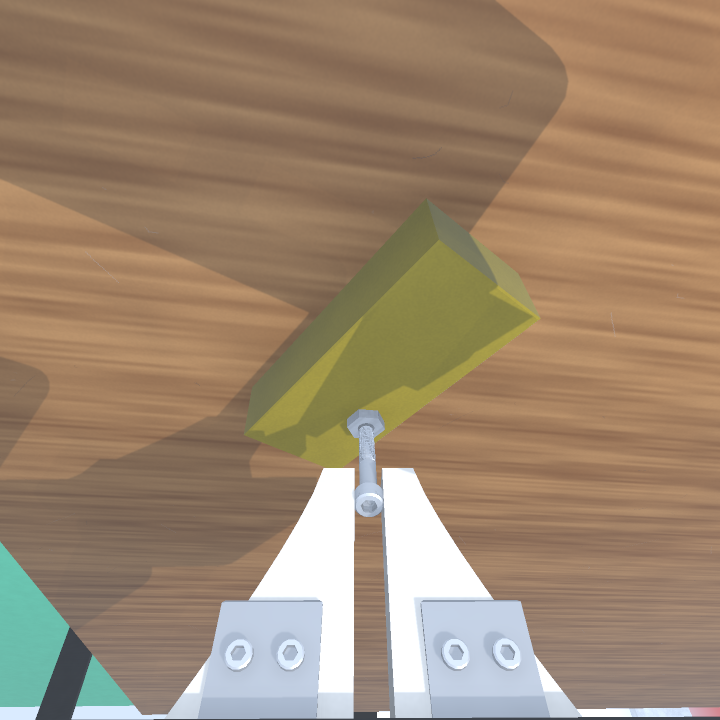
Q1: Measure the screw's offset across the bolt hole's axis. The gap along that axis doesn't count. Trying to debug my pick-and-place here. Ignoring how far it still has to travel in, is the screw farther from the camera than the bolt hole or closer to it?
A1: Closer
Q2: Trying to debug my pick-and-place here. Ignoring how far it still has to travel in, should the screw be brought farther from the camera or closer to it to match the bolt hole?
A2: Farther
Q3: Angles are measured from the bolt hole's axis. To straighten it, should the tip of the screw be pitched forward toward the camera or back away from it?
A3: The tip should be pitched forward toward the camera.
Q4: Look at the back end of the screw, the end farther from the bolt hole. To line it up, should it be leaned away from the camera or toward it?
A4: Away
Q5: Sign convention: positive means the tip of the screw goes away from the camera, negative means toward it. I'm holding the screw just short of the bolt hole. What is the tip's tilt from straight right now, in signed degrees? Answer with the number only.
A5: 22
